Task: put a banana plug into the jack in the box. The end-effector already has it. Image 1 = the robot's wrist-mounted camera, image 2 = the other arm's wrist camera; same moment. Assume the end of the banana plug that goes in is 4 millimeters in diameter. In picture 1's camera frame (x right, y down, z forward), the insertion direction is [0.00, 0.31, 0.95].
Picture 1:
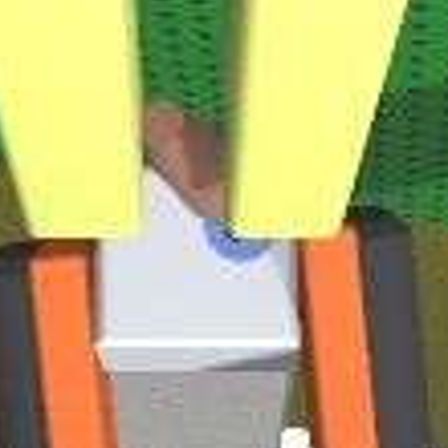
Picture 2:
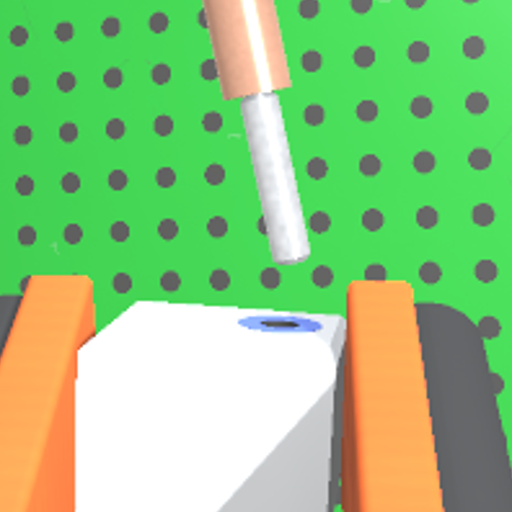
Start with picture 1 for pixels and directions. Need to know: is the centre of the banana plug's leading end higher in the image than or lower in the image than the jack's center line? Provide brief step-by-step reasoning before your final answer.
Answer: Tip at (253, 231), jack at (240, 226)
Gap along the axis ≈ 7.2 mm
Pushed straight in, it lands at (251, 245)
Its miss has a component of 19.6 px toward the bottom of the picture
Scale that way ≈ 7.73 px/mm
Offset = 19.6 / 7.73 = 2.5 mm
Answer: Lower
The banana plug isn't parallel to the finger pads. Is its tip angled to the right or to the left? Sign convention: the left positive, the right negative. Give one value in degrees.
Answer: -15
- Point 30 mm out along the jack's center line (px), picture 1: (250, 155)
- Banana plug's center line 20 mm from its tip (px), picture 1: (214, 185)
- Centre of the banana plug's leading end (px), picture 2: (293, 262)
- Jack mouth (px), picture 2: (279, 324)
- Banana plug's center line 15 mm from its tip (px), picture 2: (263, 121)
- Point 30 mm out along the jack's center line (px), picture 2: (294, 43)
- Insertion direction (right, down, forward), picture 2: [-0.05, 1.00, 0.08]
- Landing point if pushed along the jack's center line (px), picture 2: (289, 329)
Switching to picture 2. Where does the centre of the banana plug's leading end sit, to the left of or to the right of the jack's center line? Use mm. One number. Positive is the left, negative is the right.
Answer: -1.0
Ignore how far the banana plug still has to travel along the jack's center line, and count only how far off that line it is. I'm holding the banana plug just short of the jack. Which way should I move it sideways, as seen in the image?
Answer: Left.
